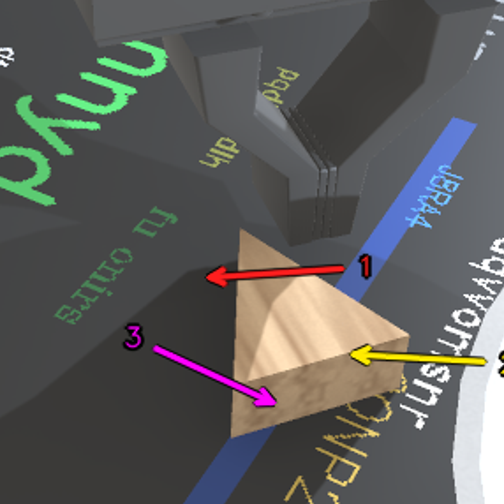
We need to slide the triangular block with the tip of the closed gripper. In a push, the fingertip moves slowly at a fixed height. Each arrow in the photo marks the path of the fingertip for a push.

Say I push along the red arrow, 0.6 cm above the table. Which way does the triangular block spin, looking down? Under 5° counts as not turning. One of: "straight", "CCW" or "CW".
CCW
